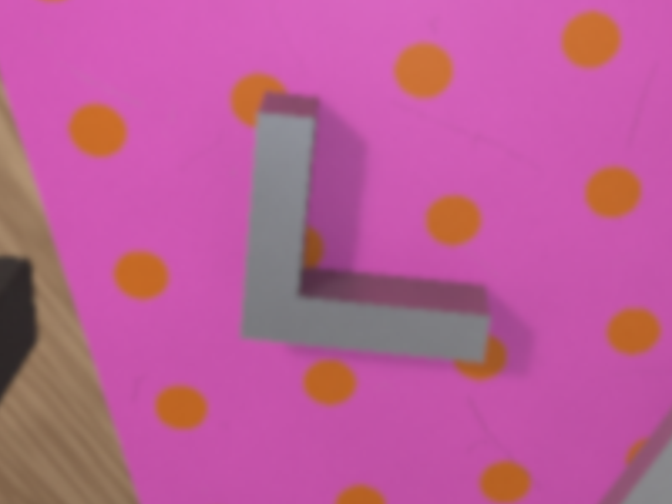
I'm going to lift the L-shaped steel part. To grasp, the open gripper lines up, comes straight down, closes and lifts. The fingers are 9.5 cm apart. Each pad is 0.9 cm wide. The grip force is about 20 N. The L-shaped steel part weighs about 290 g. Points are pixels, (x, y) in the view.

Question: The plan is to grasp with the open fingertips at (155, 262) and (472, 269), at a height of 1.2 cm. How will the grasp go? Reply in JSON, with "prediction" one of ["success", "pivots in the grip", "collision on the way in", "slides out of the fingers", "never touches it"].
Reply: {"prediction": "success"}
